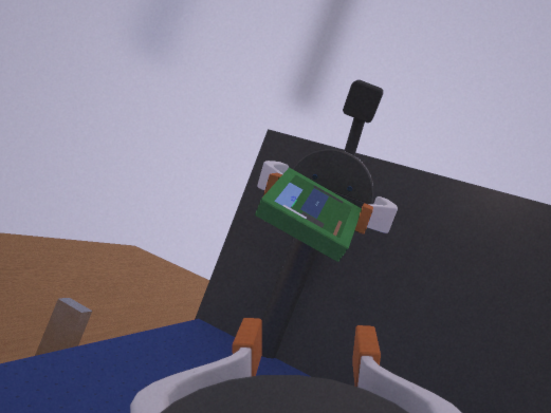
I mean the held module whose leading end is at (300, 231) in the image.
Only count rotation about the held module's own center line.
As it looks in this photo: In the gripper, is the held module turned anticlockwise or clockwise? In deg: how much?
clockwise, 12.0°
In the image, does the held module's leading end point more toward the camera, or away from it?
toward
